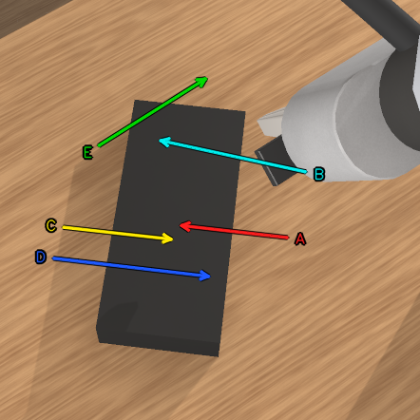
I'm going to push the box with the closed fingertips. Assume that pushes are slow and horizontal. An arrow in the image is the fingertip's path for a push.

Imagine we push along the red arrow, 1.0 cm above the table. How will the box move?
It slides along with almost no turn.
